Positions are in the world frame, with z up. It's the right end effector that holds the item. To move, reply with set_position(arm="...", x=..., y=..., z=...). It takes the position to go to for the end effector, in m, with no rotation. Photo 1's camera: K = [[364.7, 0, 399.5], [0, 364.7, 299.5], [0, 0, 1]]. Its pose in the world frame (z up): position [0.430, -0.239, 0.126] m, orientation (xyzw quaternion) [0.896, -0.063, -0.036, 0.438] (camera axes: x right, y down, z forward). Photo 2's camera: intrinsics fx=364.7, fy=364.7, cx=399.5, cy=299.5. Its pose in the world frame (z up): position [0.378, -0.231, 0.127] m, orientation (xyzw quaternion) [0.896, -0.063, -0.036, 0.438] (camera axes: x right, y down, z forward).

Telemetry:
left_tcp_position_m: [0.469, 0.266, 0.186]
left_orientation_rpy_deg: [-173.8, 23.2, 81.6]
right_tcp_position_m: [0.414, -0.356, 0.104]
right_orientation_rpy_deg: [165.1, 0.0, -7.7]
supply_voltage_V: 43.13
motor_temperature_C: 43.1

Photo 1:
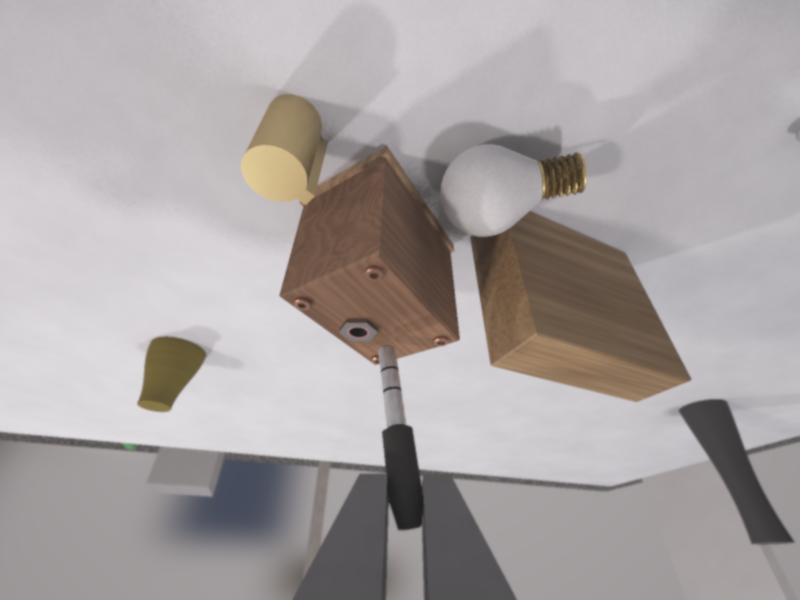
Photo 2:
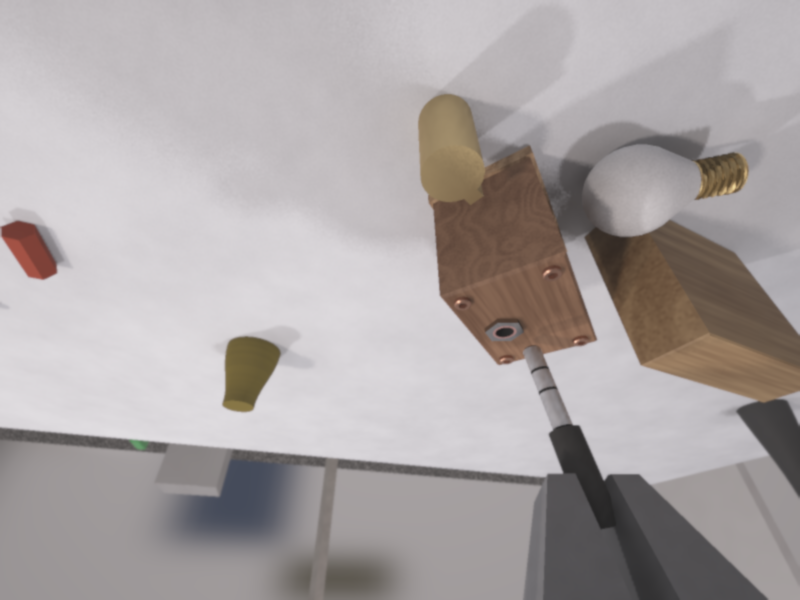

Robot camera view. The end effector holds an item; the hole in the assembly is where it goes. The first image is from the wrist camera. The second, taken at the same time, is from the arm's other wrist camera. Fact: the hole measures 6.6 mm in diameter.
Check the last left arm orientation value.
[-173.8, 23.2, 81.6]
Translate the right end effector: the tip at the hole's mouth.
set_position(arm="right", x=0.405, y=-0.349, z=0.101)
